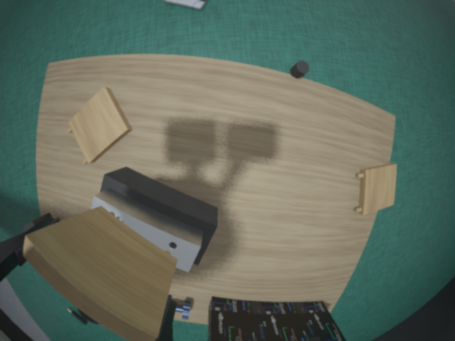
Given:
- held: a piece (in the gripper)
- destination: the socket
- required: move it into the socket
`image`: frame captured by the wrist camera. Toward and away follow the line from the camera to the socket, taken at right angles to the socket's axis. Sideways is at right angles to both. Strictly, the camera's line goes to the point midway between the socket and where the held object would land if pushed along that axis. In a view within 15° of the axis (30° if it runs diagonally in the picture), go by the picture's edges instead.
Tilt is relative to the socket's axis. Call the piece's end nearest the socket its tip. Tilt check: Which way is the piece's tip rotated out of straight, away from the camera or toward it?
The tip is rotated 9° away from the camera.
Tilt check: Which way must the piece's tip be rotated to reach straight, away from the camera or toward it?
The tip must be rotated 9° toward the camera.
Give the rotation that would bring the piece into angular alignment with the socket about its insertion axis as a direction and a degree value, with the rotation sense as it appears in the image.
anticlockwise 10 deg
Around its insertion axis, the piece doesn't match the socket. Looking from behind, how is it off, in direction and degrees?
Clockwise by 10°
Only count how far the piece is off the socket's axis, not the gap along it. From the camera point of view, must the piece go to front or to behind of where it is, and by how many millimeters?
To behind, 6.0 mm
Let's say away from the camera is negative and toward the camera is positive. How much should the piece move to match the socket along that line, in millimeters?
-6.0 mm
